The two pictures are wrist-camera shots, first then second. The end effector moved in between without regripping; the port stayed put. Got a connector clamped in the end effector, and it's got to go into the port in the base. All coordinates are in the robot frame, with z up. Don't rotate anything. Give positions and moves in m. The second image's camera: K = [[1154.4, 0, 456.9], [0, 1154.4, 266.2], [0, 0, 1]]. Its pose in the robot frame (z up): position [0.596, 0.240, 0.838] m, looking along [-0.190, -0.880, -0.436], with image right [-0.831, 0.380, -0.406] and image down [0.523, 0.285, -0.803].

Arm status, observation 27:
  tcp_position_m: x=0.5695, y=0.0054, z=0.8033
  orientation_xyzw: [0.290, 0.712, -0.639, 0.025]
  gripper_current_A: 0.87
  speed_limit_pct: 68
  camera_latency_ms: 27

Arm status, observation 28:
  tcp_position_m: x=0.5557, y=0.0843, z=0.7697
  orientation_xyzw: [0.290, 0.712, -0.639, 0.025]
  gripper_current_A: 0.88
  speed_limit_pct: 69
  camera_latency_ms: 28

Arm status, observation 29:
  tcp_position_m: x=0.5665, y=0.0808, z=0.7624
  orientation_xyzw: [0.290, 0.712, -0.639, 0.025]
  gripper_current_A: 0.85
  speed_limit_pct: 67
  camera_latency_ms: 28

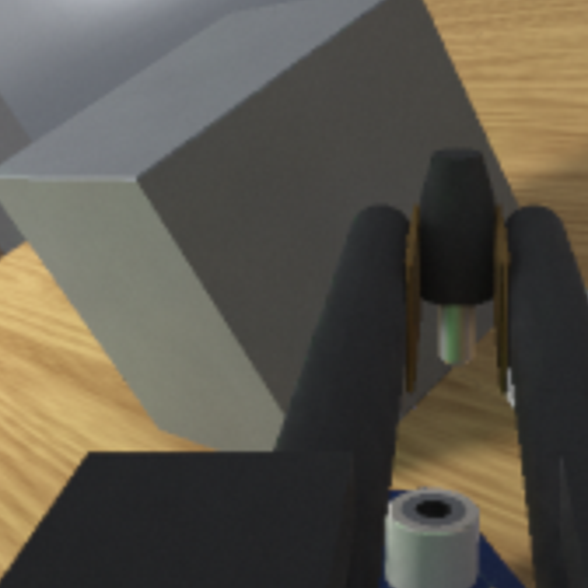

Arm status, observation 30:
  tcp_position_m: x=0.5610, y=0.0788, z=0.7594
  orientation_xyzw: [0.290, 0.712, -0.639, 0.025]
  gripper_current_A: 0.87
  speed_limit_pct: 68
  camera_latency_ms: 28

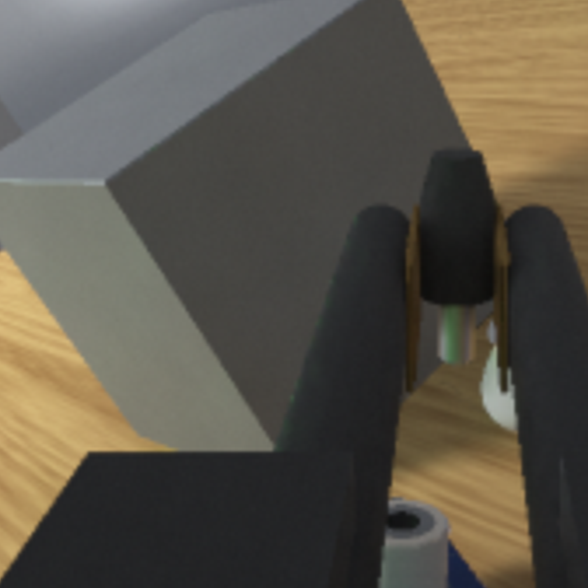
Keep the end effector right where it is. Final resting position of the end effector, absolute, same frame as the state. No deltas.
x=0.5610, y=0.0788, z=0.7594
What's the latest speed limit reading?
68%
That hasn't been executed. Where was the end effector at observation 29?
x=0.5665, y=0.0808, z=0.7624
